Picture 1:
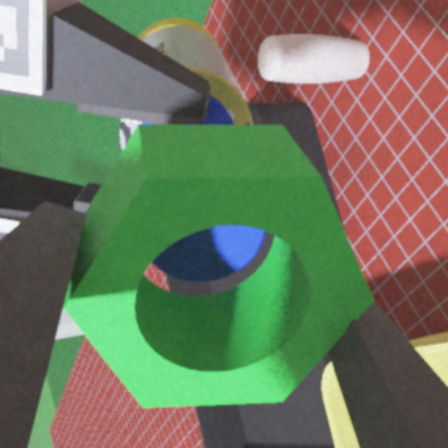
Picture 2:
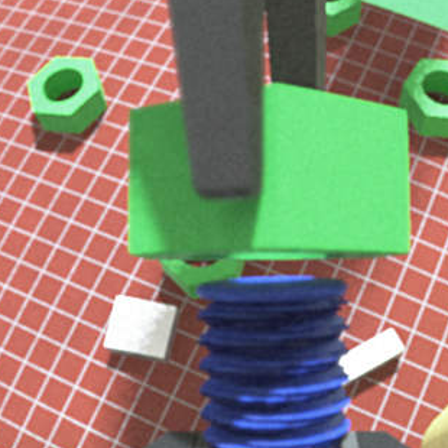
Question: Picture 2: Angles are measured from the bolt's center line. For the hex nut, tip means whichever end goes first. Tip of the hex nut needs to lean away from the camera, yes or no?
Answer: Yes
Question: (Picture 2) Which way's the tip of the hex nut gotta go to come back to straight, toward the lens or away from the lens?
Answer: Away
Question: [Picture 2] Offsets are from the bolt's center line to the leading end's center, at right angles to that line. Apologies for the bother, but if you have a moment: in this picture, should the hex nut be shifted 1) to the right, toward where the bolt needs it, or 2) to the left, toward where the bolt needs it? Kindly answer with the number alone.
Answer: 1
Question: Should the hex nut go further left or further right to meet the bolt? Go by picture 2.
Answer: right
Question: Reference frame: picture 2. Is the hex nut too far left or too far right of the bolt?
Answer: left
